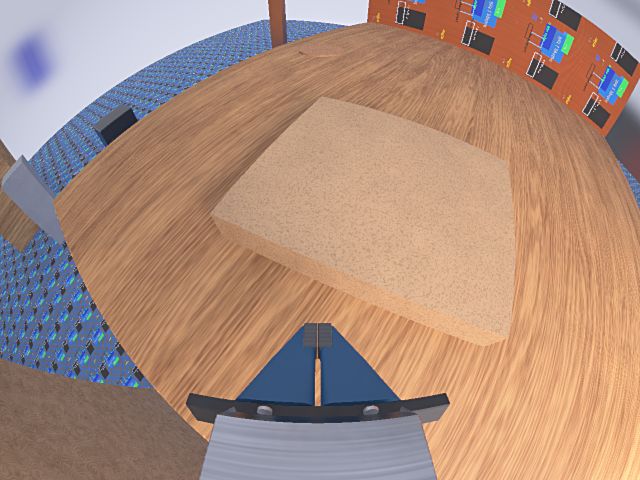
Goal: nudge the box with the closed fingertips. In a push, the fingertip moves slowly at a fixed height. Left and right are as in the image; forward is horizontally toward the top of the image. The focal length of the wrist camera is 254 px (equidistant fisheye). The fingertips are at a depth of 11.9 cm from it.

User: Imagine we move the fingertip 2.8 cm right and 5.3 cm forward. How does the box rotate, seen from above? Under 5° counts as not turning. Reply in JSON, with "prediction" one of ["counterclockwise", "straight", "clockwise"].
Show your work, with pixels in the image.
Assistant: The push goes from [317, 329] to [365, 237].
In the image, it goes mostly up.
The center of mass is at [392, 188]. Projected to the push's height, it's at [395, 180].
The push's line passes through the center of mass.
Pushing up, through the center of mass, slides it with almost no turn.
Answer: {"prediction": "straight"}
